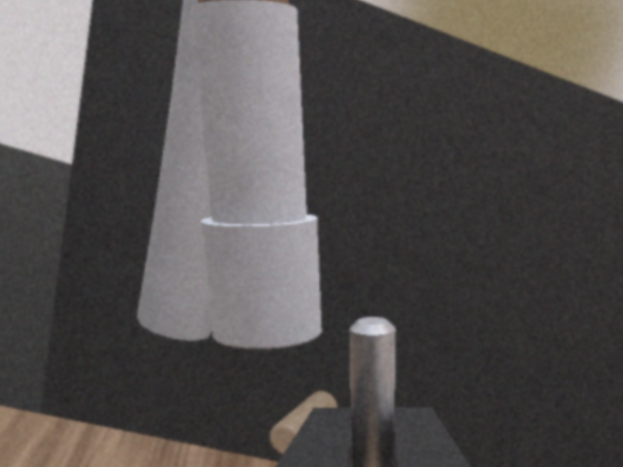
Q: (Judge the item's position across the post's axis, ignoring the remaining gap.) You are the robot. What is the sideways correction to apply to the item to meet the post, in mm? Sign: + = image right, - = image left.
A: +16 mm
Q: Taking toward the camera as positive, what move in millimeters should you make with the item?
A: -7 mm
